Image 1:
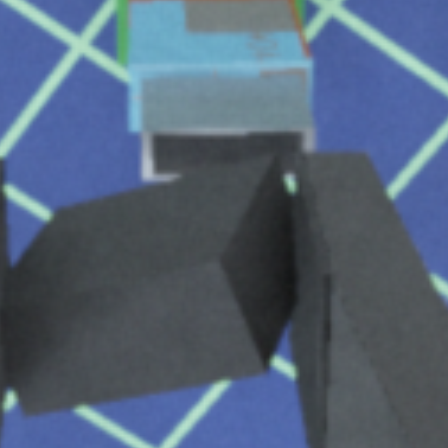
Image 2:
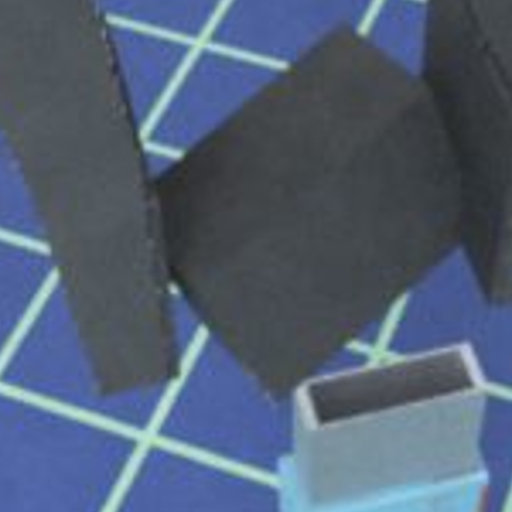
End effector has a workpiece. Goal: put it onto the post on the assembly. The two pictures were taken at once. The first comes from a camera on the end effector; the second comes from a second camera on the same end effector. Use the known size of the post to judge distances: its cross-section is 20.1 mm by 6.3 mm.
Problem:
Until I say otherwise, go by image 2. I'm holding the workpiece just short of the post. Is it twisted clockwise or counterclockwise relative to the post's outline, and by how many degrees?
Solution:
Counterclockwise, 22 degrees.

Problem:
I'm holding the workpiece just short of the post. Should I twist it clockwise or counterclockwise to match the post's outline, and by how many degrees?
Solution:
Clockwise, 22 degrees.

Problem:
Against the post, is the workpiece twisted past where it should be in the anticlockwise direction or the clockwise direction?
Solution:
anticlockwise

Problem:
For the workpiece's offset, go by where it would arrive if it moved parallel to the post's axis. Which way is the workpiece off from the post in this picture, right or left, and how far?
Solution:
Left, 6 mm

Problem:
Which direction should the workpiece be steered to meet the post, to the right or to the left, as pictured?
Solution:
It should be steered to the right.

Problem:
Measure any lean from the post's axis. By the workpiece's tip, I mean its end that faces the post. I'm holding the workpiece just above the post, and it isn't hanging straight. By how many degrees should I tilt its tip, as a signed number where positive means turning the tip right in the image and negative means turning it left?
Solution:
-16°

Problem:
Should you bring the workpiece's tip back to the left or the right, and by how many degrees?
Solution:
The left, 16°

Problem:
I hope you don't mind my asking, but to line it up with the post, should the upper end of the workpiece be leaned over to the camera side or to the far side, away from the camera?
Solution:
Far side

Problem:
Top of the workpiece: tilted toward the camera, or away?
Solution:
Toward

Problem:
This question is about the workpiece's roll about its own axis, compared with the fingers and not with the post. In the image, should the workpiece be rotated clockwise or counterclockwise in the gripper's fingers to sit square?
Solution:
clockwise

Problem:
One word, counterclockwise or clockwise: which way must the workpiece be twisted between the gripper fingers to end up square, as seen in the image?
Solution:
clockwise

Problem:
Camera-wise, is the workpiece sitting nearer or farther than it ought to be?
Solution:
nearer
